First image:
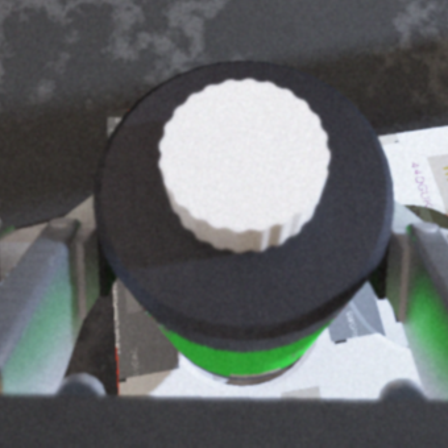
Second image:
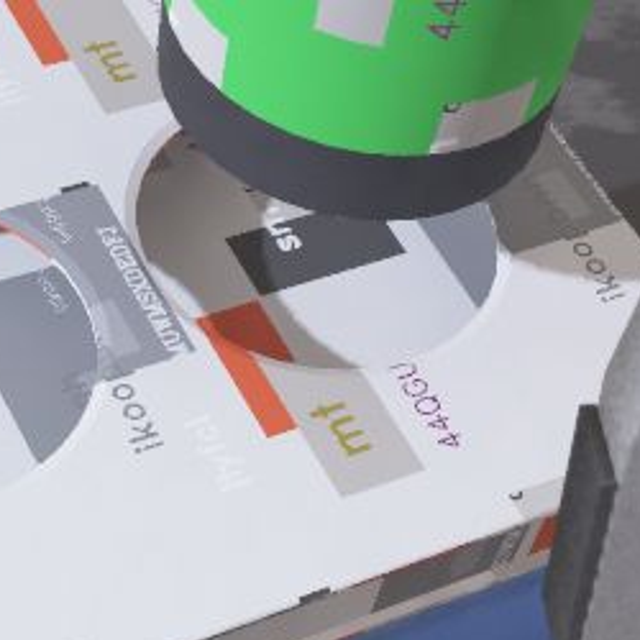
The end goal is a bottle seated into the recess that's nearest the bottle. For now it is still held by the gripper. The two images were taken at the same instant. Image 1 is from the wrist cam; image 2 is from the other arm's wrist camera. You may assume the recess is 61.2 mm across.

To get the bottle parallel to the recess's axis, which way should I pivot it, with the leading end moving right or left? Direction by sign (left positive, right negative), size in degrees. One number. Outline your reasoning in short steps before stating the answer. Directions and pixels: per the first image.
Leading end at (242, 288)
50 mm back along its center line: (243, 246)
If it were straight, that would be at (243, 246)
The difference has a component of 0.0 px left
At about 3.68 px/mm, that's 0.0 / 3.68 = 0.0 mm
Its rear end leans asin(0.0 / 50) = 0° that way
So: 0
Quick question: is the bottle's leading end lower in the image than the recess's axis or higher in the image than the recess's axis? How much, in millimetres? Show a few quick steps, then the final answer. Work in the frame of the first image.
Leading end at (242, 288), recess at (242, 302)
Gap along the axis ≈ 28.1 mm
Pushed straight in, it lands at (242, 304)
Its miss has a component of 1.7 px toward the bottom of the picture
Scale that way ≈ 2.56 px/mm
Offset = 1.7 / 2.56 = 0.7 mm
So: lower, 0.7 mm
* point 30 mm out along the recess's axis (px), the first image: (242, 285)
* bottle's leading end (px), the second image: (351, 84)
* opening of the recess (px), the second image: (319, 222)
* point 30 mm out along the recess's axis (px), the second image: (354, 77)
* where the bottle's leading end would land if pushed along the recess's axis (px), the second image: (318, 219)
